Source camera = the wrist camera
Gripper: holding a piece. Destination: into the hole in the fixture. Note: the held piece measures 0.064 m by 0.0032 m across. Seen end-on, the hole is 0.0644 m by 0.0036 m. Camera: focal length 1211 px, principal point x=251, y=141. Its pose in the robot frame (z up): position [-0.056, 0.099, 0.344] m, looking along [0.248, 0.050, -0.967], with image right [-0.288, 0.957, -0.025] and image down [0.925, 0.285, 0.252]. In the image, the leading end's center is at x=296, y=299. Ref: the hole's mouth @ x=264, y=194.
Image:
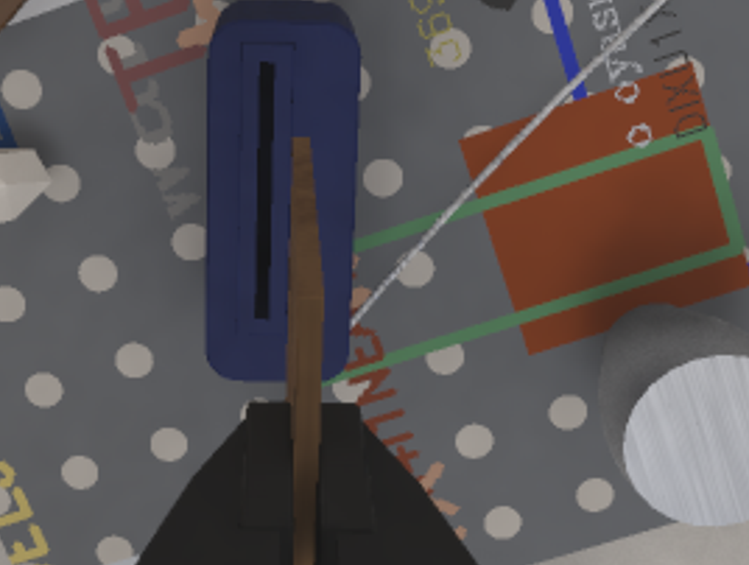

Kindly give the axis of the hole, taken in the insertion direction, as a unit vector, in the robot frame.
[0.00, 0.00, -1.00]
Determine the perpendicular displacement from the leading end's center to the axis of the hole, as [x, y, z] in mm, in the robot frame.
[0.1, -7.3, 0.0]
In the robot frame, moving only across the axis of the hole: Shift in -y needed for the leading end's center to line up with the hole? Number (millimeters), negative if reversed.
7.3
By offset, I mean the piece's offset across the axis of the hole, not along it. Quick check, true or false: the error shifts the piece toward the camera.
False
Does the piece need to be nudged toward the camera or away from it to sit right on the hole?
Toward it
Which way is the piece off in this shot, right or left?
It's off to the right.
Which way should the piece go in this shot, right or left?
It should go left.
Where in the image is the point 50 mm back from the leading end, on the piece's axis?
x=300, y=424
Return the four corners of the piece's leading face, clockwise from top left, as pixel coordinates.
x=292, y=137, x=309, y=137, x=300, y=451, x=284, y=450
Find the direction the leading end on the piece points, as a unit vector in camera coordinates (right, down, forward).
[0.02, -0.25, 0.97]
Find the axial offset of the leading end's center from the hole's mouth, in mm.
61.5 mm
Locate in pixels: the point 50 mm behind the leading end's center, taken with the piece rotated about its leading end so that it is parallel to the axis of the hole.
x=300, y=424
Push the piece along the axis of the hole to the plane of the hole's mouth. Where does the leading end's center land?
x=293, y=202
